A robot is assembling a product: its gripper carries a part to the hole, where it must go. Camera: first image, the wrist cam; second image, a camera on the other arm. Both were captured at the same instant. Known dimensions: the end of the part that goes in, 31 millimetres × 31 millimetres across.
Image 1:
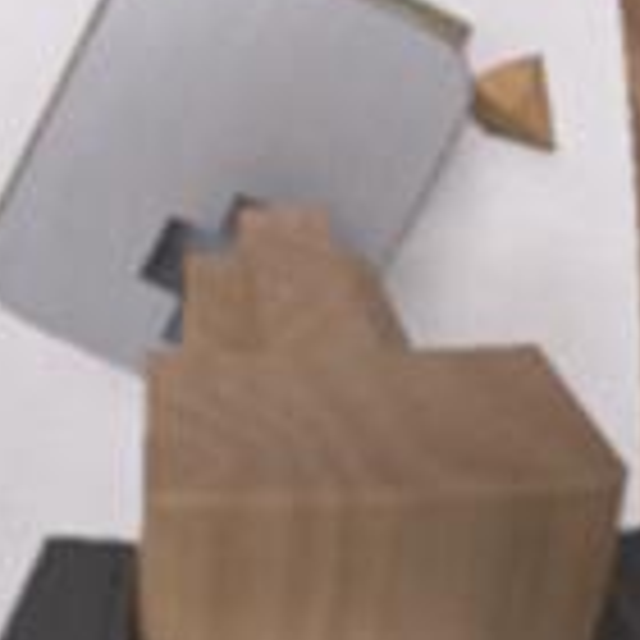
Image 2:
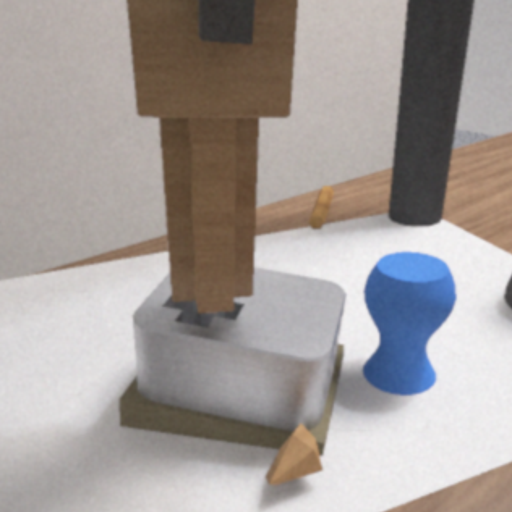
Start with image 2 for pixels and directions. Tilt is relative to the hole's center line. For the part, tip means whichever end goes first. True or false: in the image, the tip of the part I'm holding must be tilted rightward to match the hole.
False
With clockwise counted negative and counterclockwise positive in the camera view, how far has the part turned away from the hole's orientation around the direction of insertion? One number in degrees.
+25.0°
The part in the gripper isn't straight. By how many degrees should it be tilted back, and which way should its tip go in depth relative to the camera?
2.9°, tip toward the camera
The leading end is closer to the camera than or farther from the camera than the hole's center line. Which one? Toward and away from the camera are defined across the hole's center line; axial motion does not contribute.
Closer
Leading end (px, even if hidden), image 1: [275, 291]
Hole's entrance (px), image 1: [232, 282]
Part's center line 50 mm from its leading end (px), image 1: [309, 425]
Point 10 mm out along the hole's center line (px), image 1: [232, 301]
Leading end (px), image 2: [211, 291]
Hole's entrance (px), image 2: [203, 305]
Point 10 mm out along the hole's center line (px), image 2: [204, 284]
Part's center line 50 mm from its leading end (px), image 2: [209, 168]
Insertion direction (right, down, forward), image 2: [-0.09, 0.84, 0.54]
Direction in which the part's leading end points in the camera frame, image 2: [-0.06, 0.81, 0.59]
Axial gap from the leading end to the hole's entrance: 10.4 mm
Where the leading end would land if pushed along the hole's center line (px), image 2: [211, 313]
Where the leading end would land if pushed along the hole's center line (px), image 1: [272, 272]
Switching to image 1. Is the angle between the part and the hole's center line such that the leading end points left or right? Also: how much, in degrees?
Left, 2.4°
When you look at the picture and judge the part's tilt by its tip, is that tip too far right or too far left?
The tip is too far left.
